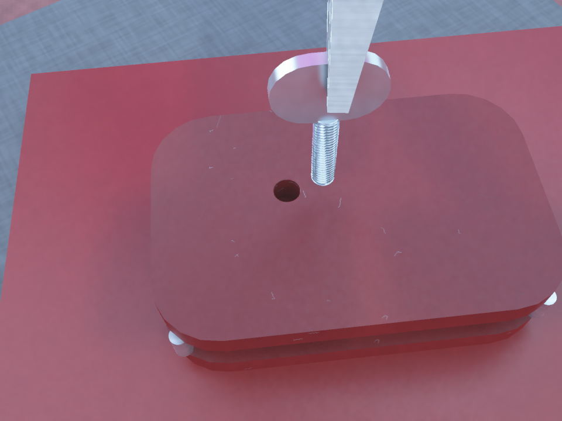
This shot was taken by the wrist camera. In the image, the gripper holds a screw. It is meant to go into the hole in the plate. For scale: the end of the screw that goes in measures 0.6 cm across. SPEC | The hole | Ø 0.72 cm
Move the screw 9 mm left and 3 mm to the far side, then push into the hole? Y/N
Yes. It's already straight, so go ahead.
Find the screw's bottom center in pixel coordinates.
(322, 176)
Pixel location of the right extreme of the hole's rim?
(300, 190)
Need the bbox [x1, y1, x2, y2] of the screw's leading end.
[311, 167, 334, 186]
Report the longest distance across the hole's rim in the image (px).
26
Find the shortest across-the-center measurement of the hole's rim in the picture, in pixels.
22
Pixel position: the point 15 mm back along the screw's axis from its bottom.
(325, 140)
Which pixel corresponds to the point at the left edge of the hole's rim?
(273, 190)
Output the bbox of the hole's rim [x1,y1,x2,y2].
[273, 179, 300, 201]
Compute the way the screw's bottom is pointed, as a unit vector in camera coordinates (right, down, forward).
[0.02, 0.51, 0.86]
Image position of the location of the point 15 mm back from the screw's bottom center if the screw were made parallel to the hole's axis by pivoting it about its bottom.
(325, 140)
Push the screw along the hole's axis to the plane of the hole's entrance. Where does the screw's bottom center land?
(321, 199)
